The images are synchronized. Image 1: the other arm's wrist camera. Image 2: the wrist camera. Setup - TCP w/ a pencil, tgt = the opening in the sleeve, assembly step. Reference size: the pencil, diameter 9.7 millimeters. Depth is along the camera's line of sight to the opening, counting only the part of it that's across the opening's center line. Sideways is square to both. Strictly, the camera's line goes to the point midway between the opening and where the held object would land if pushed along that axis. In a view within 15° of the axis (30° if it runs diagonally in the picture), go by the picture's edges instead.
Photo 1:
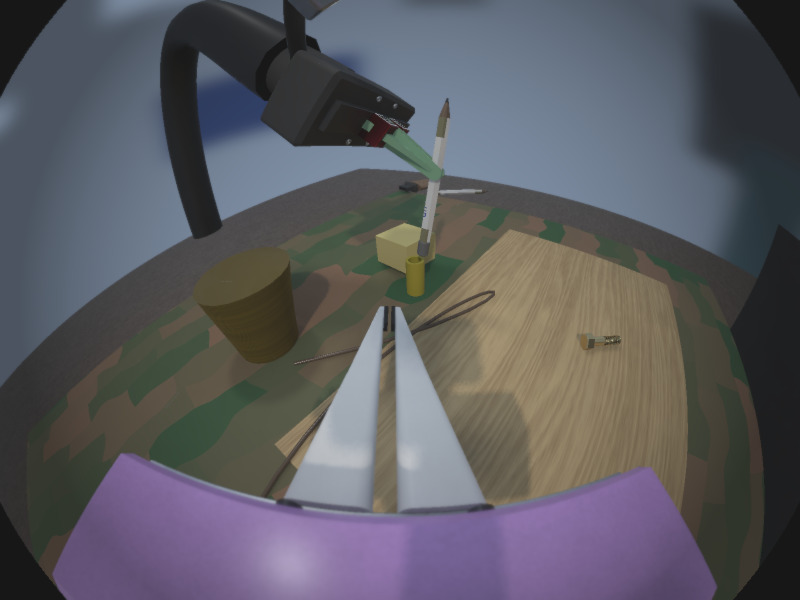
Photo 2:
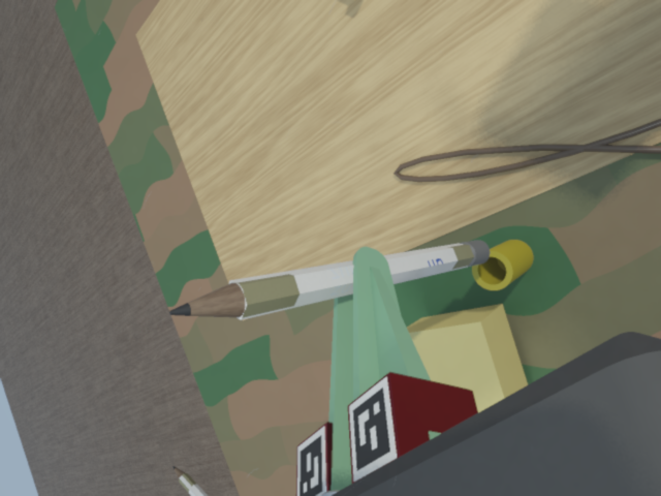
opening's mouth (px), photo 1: [414, 259]
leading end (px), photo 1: [422, 254]
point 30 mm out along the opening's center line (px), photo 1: [413, 228]
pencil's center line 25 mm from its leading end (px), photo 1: [426, 227]
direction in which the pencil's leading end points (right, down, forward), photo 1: [-0.12, 0.81, 0.57]
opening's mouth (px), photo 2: [491, 270]
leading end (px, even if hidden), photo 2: [479, 251]
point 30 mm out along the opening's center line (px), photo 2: [465, 286]
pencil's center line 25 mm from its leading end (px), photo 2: [445, 258]
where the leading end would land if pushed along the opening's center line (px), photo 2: [487, 248]
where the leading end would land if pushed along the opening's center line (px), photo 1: [422, 263]

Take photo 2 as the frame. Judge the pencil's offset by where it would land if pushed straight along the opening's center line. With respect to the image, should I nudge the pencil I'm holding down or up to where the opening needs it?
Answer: down

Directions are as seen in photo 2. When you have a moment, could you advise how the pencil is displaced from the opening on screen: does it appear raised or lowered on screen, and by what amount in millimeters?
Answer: Raised, 9.1 mm

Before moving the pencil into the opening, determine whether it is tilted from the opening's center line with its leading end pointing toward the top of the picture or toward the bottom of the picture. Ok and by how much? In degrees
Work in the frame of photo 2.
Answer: 8° down

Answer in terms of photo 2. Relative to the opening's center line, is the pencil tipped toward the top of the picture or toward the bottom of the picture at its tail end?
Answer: up

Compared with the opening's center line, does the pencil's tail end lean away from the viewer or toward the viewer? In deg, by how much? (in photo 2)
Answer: 7° away

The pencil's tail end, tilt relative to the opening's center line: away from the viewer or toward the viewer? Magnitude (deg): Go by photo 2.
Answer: 7° away
